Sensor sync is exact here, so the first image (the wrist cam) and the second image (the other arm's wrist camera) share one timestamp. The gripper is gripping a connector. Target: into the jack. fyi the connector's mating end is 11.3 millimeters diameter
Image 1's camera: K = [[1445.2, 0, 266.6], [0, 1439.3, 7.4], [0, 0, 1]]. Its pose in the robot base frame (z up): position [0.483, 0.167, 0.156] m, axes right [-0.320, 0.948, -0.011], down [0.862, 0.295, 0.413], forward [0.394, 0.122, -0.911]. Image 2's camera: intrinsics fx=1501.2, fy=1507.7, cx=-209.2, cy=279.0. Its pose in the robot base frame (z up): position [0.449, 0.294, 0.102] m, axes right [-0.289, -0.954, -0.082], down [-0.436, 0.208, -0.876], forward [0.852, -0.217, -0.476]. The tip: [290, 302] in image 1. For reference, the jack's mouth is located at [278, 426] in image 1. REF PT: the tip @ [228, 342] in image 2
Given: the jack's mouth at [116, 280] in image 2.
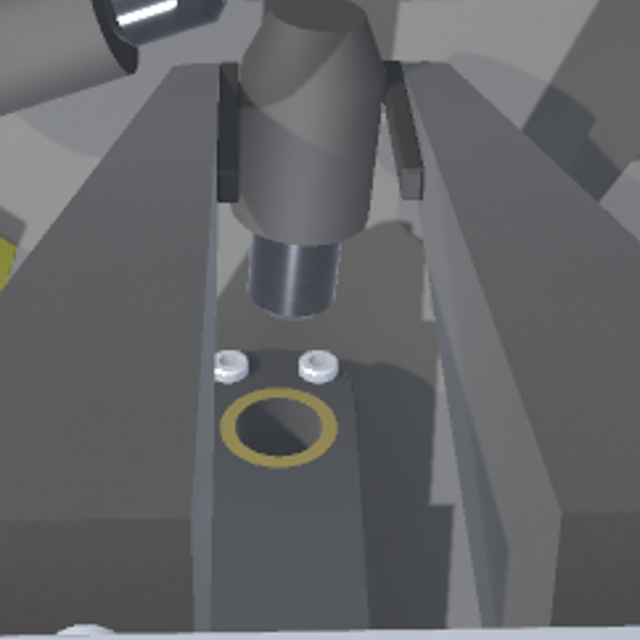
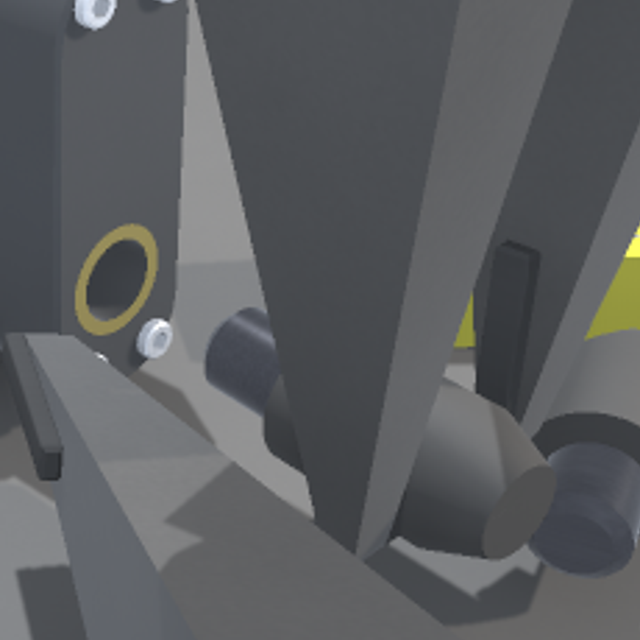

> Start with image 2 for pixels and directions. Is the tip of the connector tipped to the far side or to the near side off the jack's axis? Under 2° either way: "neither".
Far side

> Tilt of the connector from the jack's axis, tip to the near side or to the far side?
Far side

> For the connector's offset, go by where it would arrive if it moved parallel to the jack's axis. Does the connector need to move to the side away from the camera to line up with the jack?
Yes

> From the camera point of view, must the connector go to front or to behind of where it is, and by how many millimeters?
To behind, 1.0 mm

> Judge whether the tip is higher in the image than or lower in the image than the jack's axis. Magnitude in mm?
Lower, 1.2 mm
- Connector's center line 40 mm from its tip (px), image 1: [318, 18]
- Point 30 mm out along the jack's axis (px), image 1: [278, 238]
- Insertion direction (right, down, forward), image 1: [0.01, 0.91, 0.41]
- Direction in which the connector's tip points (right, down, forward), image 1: [-0.08, 0.92, 0.39]
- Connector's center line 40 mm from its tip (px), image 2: [513, 509]
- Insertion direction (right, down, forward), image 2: [-0.58, -0.35, 0.74]
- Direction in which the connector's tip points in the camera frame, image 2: [-0.52, -0.40, 0.76]
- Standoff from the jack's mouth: 20.0 mm
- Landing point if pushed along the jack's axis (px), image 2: [108, 286]
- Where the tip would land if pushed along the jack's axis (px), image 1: [290, 424]
